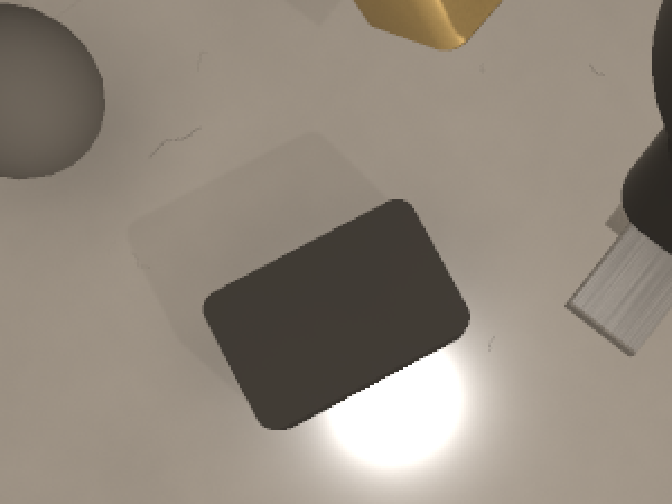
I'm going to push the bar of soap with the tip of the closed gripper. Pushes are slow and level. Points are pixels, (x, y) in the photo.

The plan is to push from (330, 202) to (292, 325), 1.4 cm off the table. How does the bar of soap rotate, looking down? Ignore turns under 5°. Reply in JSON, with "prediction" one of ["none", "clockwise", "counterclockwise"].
{"prediction": "counterclockwise"}

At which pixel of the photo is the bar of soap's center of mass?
(339, 317)

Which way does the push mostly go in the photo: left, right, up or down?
down
